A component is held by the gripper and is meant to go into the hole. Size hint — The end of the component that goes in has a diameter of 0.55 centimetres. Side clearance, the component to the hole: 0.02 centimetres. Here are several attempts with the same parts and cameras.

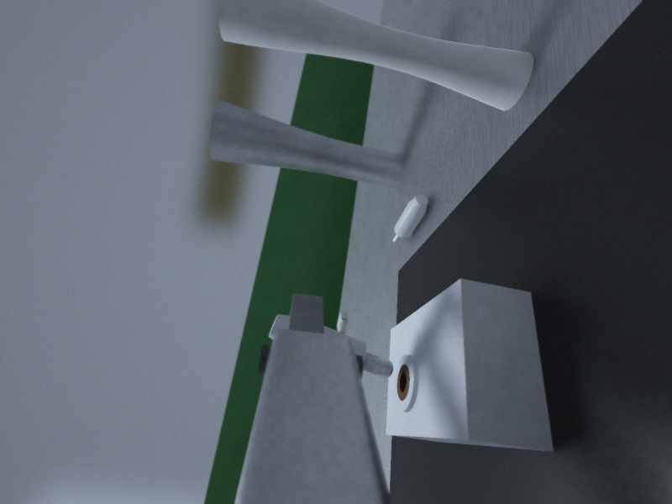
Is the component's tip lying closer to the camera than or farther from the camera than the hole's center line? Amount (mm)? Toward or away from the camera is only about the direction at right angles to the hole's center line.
farther, 3.0 mm

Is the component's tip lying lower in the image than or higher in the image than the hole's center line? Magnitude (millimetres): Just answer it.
higher, 2.8 mm

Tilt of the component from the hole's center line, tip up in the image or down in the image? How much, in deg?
down, 11°

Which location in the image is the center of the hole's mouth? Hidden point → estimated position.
(403,382)

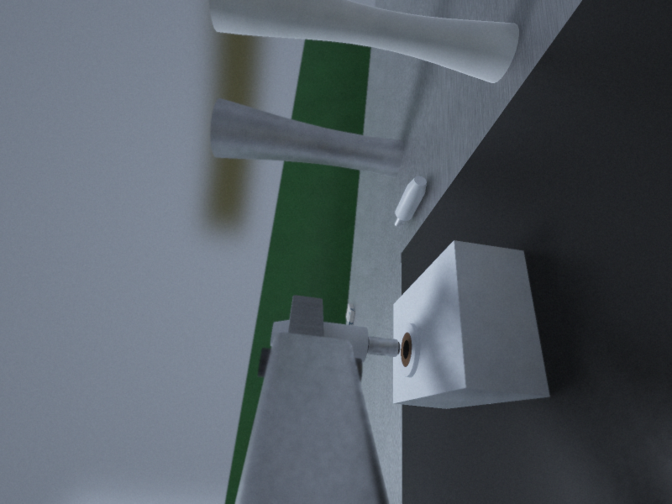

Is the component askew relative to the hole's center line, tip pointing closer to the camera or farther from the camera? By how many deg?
0°

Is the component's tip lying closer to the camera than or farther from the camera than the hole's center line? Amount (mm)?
0.0 mm

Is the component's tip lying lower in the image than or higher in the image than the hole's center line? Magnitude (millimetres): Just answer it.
0.0 mm

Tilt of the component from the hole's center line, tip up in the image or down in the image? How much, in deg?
0°

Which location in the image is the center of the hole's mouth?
(406,349)

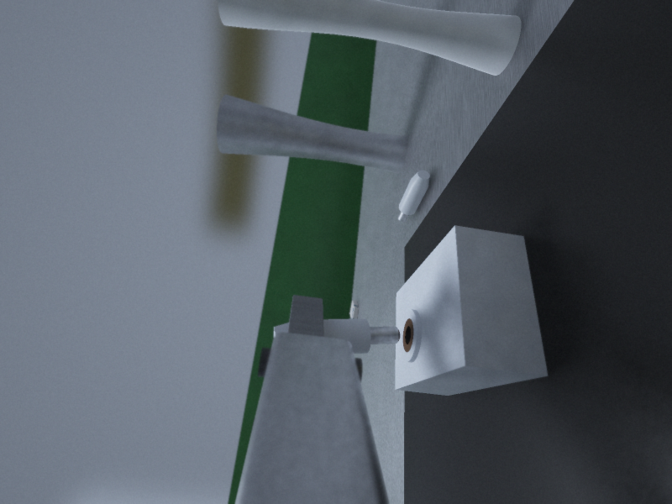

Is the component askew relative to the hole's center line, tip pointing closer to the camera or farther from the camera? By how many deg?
farther, 6°

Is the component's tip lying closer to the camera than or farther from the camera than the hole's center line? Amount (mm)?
farther, 1.8 mm

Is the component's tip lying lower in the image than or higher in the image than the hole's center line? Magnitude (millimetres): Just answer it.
lower, 0.3 mm

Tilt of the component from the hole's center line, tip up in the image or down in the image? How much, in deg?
up, 8°

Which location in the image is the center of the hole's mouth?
(408,335)

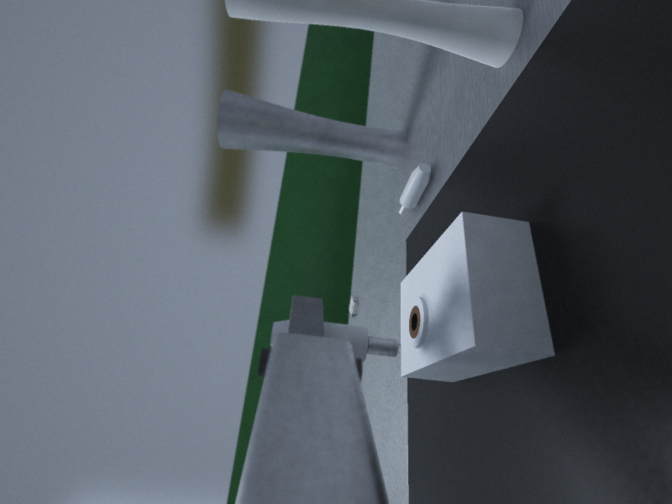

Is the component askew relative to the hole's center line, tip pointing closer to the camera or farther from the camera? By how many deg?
0°

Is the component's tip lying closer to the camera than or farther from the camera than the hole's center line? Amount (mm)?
closer, 1.8 mm

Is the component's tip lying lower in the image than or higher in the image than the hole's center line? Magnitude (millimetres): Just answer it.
lower, 8.9 mm

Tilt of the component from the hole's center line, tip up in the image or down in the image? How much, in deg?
0°

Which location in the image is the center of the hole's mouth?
(414,321)

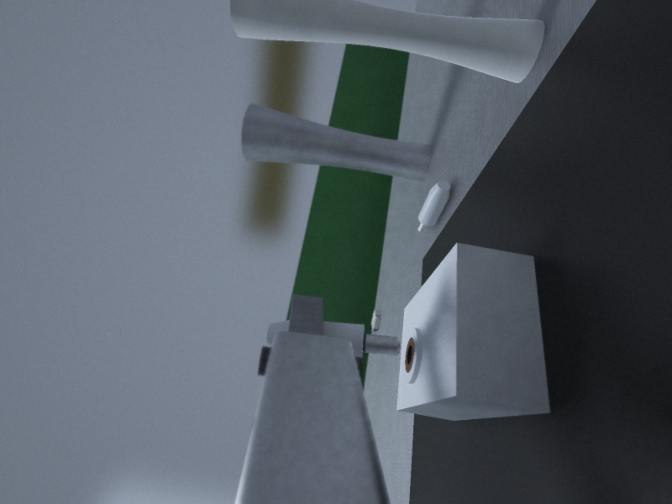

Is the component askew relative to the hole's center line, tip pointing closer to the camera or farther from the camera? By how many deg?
closer, 7°

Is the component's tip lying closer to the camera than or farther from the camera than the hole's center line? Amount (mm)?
closer, 3.7 mm

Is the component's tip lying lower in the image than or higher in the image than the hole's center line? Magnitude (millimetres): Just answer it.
higher, 1.9 mm

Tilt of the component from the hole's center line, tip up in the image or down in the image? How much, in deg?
up, 5°

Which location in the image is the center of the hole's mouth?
(409,354)

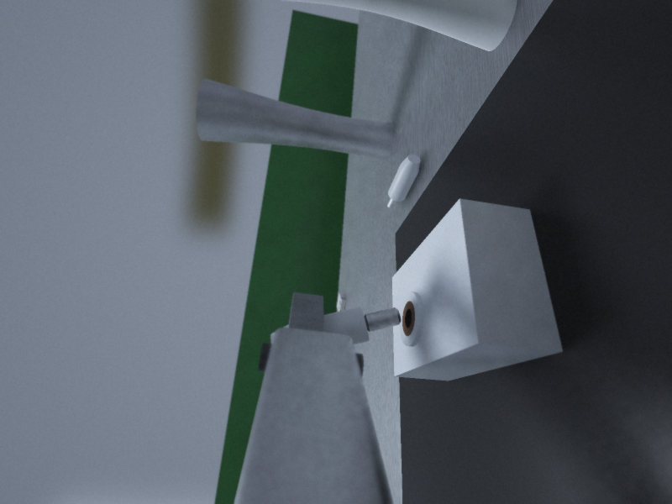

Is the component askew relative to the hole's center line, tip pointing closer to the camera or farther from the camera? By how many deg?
closer, 10°

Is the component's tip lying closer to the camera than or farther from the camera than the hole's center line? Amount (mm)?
farther, 1.1 mm

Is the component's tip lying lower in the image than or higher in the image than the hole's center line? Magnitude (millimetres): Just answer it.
higher, 0.6 mm

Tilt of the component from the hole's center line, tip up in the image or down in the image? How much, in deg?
up, 19°

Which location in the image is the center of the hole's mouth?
(408,318)

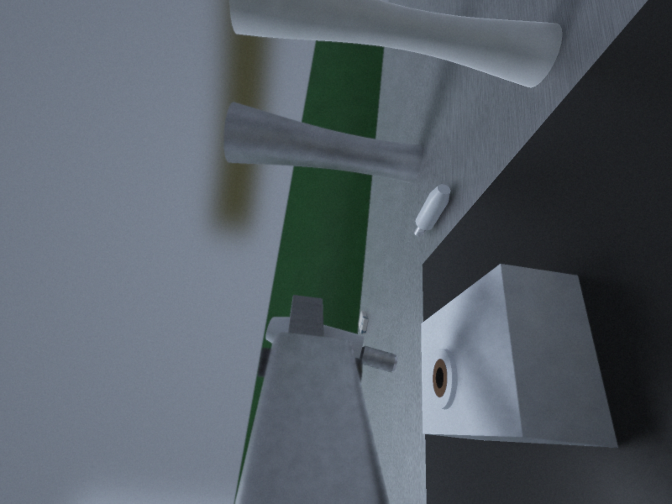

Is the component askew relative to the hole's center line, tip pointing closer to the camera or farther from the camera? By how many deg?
closer, 9°

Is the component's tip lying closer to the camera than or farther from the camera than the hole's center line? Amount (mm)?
farther, 3.0 mm

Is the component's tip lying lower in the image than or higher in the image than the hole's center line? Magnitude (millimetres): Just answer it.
higher, 2.3 mm

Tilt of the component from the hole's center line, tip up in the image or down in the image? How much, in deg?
down, 9°

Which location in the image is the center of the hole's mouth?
(439,377)

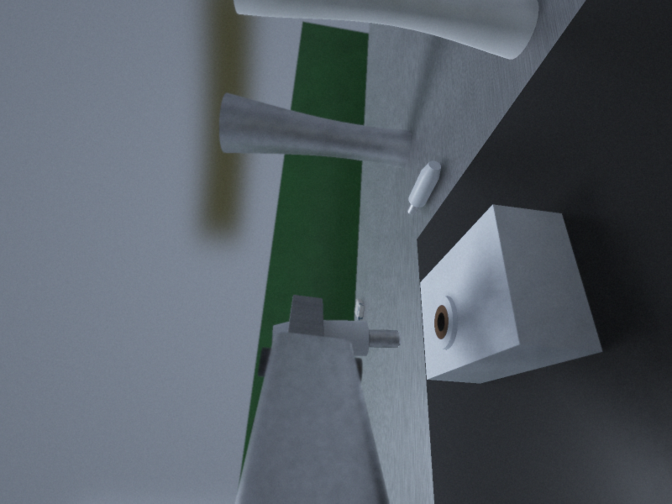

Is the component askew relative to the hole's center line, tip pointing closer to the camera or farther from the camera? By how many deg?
0°

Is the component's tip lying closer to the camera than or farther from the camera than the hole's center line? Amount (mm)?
farther, 3.9 mm

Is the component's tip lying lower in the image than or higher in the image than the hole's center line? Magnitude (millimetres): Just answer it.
lower, 6.4 mm

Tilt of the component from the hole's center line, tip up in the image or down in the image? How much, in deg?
up, 4°

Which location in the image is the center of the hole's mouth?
(441,321)
